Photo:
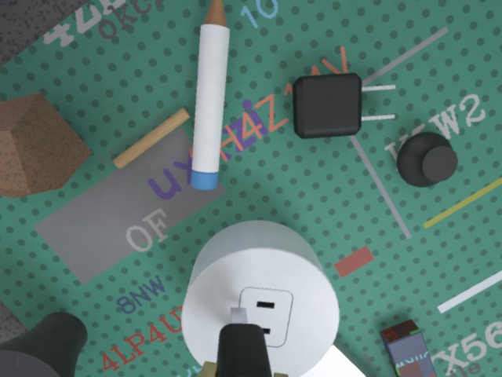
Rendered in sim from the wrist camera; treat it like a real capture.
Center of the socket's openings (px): (263, 317)
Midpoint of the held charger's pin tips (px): (236, 321)
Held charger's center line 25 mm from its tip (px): (240, 368)
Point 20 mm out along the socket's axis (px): (267, 351)
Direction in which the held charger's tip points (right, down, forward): [-0.09, -0.27, 0.96]
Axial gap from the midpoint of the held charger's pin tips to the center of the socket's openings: 2.2 mm
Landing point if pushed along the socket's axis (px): (236, 318)
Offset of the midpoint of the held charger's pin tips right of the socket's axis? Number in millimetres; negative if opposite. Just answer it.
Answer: -11.5
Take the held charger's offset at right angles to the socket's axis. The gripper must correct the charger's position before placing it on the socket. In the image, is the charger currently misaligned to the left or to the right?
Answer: To the left
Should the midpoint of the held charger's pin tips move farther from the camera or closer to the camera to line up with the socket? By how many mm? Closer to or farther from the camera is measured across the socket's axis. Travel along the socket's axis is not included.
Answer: Farther, 0.7 mm
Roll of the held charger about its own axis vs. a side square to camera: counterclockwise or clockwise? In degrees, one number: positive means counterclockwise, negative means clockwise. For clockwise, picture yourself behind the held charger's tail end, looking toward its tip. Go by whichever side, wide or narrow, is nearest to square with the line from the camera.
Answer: -9
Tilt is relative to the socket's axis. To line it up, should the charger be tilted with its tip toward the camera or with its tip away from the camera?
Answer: Tilt it 2° with its tip away from the camera.
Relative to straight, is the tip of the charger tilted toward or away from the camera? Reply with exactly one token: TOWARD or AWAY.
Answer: TOWARD
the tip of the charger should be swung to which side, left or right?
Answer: right
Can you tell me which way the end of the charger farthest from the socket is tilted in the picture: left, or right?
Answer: Right
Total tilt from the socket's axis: 4 deg
